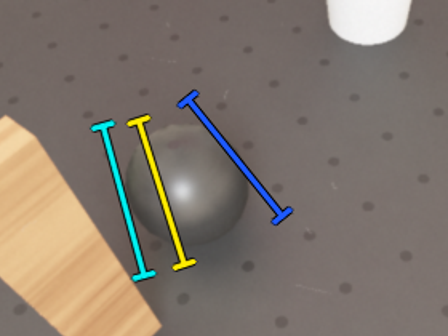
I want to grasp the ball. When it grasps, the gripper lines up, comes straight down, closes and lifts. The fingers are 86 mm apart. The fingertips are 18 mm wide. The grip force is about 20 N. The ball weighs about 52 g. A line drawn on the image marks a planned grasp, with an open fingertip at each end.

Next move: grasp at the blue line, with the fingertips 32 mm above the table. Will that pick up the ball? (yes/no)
no
